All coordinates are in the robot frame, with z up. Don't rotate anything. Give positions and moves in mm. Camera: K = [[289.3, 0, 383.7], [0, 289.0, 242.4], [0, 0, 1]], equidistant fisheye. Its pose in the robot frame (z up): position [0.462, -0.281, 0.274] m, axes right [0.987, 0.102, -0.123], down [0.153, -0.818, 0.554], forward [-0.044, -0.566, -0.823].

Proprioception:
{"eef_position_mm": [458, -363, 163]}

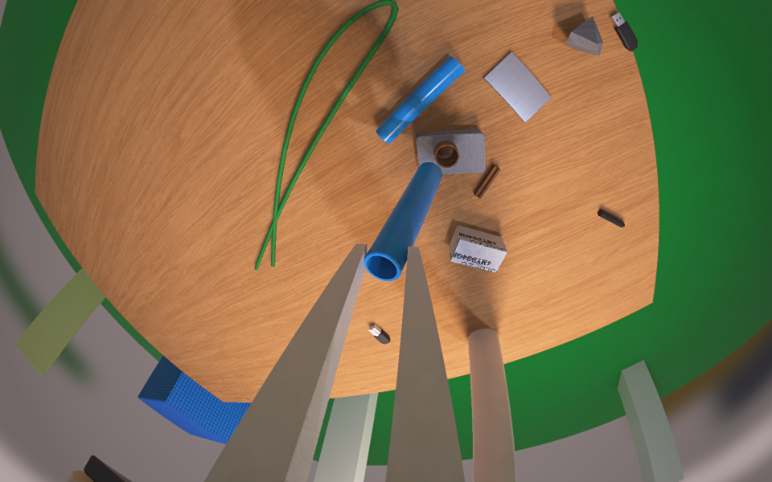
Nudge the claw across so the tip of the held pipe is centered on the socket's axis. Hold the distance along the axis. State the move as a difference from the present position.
[16, 2, 0]
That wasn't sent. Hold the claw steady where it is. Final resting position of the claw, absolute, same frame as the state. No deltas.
[458, -363, 163]
